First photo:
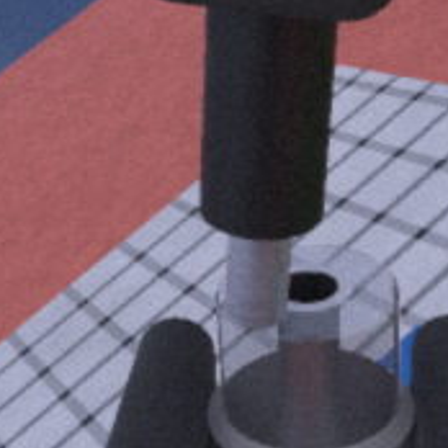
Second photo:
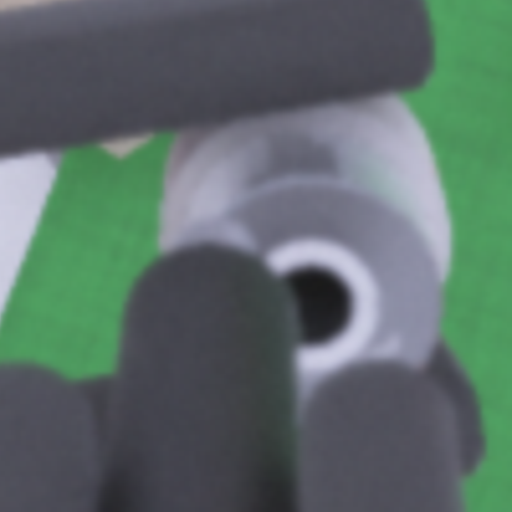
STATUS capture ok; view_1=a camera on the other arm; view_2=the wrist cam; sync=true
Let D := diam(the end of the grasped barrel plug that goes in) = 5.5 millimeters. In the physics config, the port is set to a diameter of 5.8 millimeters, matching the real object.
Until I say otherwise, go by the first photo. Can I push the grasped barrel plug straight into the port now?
No. Tilt the grasped barrel plug's tail end 5.0 degrees left, pivoting on its leading end. Shift the grasped barrel plug 4.7 mm right and 5.3 mm away from the camera. Then slide it straight in.
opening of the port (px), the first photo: [307, 287]
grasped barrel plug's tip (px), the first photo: [255, 317]
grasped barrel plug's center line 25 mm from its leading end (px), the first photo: [269, 56]
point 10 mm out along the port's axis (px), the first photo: [304, 189]
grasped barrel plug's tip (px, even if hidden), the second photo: [213, 253]
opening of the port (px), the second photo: [310, 305]
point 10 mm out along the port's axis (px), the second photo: [315, 358]
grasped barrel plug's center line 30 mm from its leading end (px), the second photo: [201, 470]
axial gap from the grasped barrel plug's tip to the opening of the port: 0.3 mm
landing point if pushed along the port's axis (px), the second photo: [213, 251]
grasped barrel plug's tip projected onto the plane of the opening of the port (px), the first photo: [255, 320]
